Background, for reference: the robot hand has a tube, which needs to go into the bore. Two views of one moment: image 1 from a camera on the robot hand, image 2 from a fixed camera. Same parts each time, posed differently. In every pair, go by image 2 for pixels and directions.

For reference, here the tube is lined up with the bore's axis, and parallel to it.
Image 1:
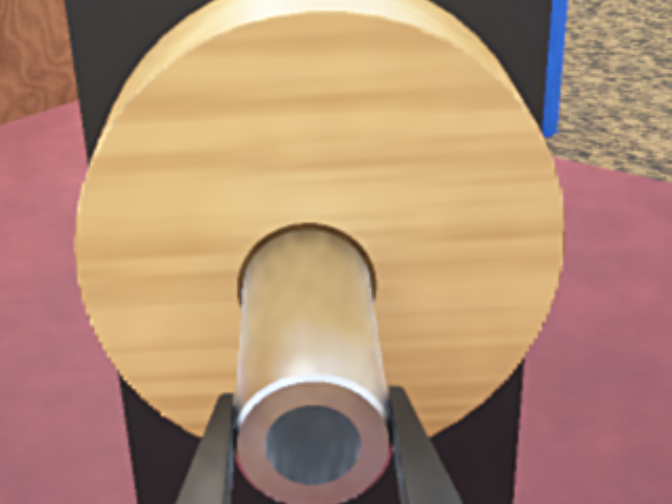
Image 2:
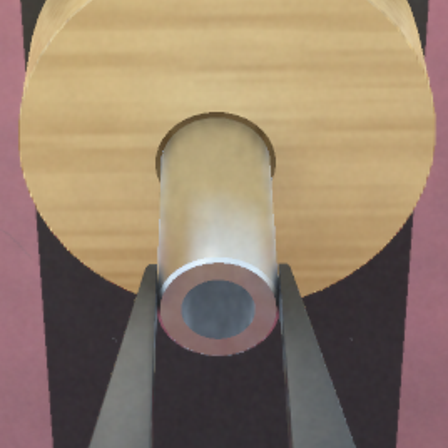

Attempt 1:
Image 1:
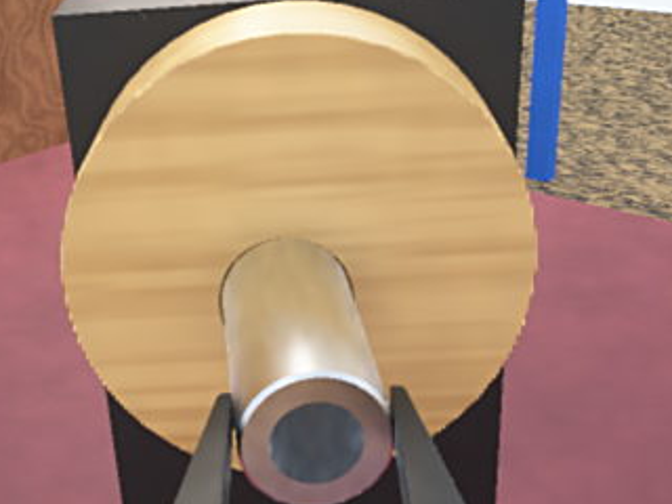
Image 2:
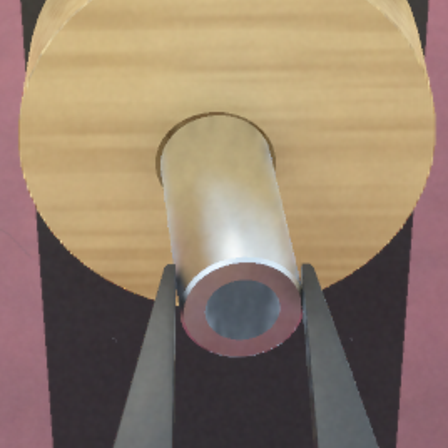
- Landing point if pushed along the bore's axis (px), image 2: [215, 153]
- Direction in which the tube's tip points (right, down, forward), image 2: [-0.01, -0.56, 0.83]
